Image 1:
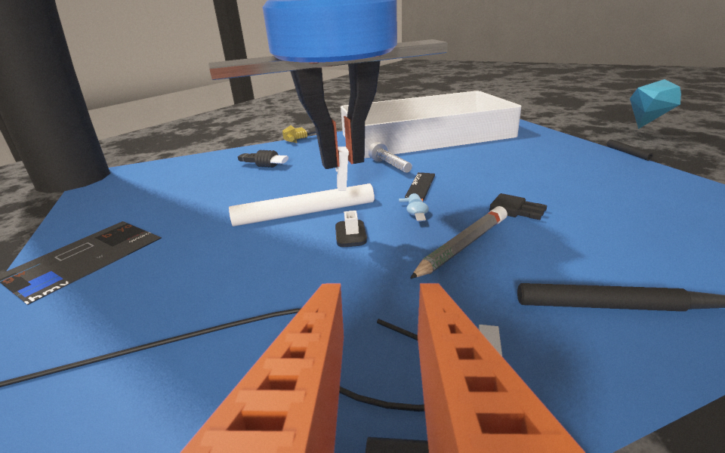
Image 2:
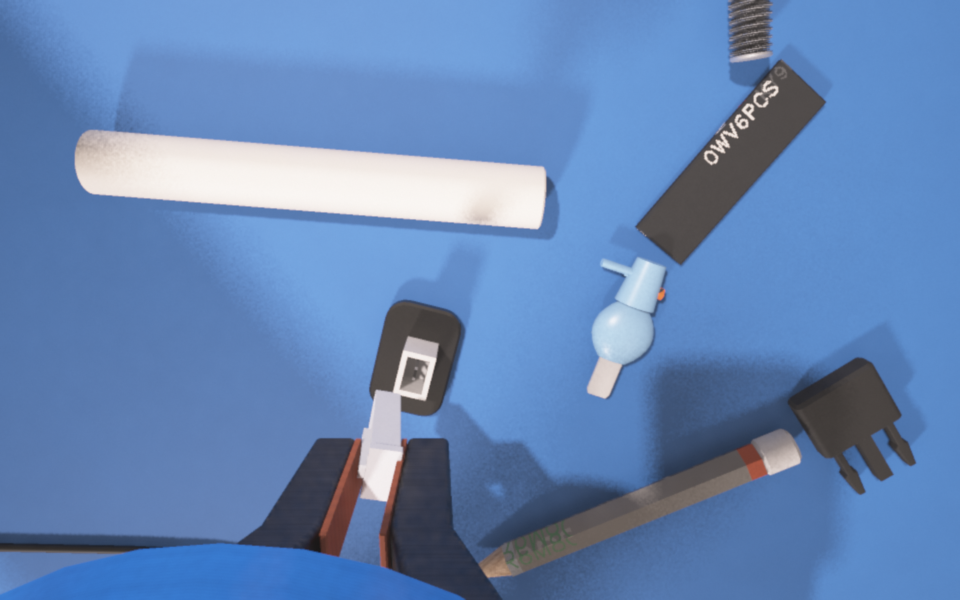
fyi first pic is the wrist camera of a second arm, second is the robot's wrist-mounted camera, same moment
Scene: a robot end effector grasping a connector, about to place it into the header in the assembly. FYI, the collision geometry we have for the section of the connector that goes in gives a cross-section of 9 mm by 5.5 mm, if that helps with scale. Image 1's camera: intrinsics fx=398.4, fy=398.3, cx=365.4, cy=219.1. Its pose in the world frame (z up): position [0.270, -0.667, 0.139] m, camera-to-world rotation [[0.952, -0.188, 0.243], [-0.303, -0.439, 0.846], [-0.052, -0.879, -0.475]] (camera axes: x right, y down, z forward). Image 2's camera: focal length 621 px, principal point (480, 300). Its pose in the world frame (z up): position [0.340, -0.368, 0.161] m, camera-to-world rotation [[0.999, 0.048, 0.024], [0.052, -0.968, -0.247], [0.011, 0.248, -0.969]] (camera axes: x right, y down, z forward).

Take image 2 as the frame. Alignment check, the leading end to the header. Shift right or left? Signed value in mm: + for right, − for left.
5
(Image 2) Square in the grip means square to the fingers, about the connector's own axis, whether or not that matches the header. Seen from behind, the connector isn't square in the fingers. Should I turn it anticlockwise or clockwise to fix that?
anticlockwise
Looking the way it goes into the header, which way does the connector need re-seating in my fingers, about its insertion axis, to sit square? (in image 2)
Counterclockwise
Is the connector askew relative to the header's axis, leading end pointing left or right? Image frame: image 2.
left
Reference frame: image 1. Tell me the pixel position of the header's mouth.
(350, 215)
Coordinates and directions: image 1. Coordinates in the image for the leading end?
(341, 188)
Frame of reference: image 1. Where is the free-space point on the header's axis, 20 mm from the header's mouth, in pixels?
(348, 188)
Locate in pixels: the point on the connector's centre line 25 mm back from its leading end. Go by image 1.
(343, 152)
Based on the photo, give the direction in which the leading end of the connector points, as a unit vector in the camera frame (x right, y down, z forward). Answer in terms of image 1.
[-0.06, 0.88, 0.47]
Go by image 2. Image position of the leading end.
(384, 409)
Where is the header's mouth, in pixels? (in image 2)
(414, 375)
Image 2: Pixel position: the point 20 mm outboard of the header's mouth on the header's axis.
(406, 408)
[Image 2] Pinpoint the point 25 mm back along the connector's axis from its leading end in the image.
(381, 469)
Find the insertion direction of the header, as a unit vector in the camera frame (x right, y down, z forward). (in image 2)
[-0.01, -0.25, 0.97]
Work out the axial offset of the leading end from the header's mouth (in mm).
21 mm
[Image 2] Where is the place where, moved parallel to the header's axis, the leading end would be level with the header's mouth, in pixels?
(395, 375)
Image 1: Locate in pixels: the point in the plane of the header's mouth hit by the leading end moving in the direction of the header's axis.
(344, 216)
